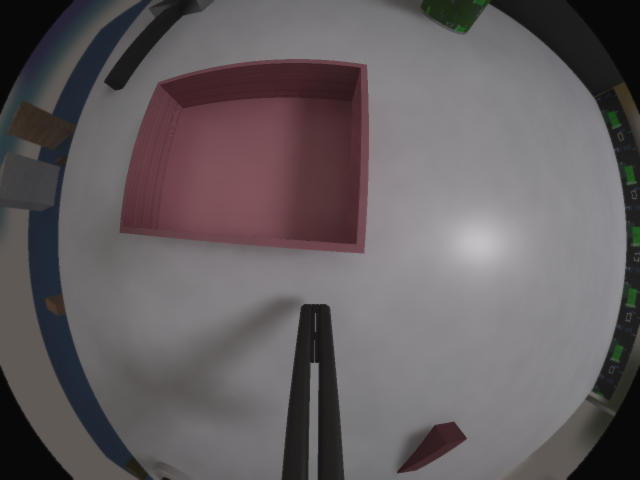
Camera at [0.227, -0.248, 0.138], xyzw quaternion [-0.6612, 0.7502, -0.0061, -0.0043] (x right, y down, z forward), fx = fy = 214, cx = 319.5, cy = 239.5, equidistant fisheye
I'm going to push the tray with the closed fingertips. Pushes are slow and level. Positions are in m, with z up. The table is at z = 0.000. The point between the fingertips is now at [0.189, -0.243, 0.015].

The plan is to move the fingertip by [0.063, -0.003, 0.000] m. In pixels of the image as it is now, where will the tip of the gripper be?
[307, 199]

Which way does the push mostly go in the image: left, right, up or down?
up

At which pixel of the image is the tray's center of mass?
[240, 153]

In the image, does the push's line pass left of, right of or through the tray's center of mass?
Right of it

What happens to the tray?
It slides, and turns counterclockwise by about 10° (seen from above).

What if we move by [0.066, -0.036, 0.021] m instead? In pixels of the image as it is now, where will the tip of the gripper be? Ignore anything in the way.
[369, 178]
